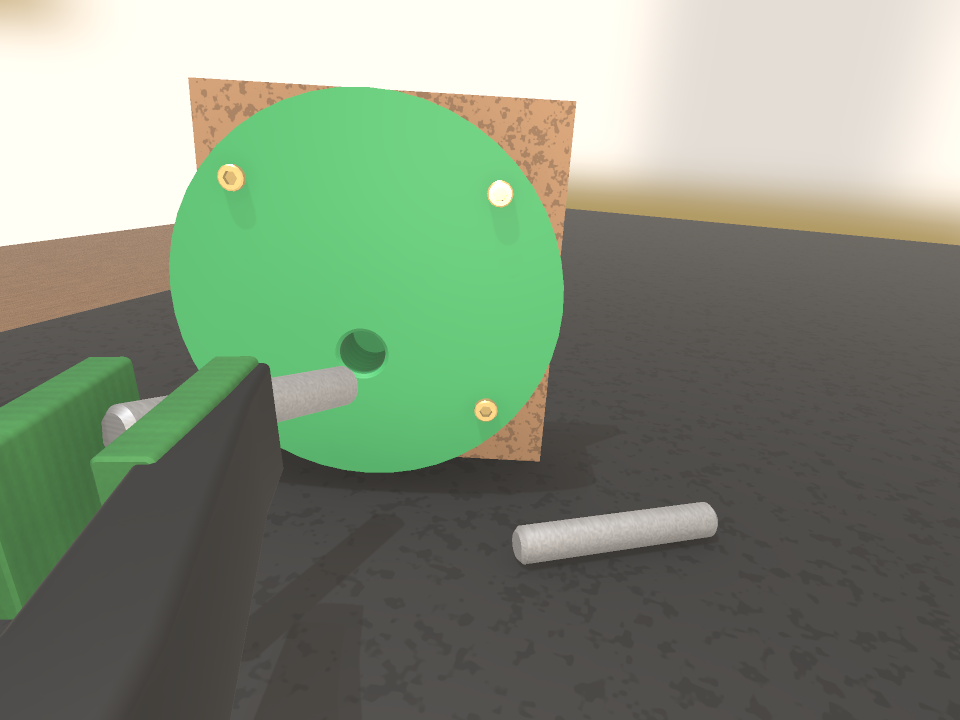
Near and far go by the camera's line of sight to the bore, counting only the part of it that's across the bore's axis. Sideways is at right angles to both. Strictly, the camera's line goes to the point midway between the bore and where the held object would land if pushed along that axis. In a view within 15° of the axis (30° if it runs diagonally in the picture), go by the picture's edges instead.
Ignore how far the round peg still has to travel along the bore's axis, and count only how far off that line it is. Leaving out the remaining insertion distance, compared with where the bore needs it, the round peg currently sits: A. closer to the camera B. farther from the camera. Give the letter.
B

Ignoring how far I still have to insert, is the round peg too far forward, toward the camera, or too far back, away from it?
It's too far back.

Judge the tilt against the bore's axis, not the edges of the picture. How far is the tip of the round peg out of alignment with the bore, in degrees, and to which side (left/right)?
30 degrees, right

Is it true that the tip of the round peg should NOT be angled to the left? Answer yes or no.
no

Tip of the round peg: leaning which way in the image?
Right
